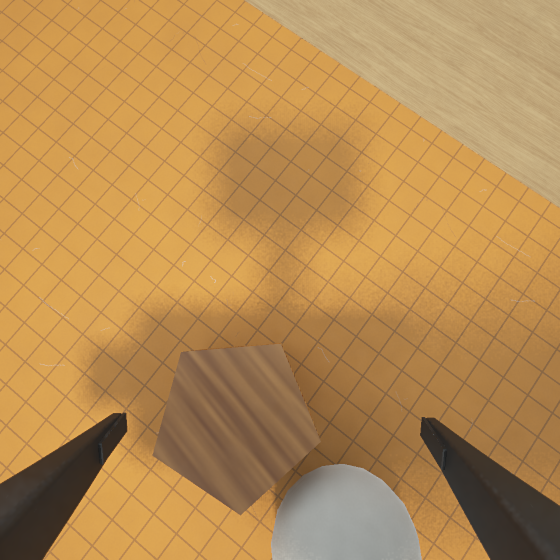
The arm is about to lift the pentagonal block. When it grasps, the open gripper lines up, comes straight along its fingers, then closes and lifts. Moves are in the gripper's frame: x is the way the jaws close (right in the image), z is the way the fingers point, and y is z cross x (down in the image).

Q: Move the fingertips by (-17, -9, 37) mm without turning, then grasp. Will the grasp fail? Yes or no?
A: No

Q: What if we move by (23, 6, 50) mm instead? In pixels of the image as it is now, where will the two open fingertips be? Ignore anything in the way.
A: (218, 375) and (429, 378)
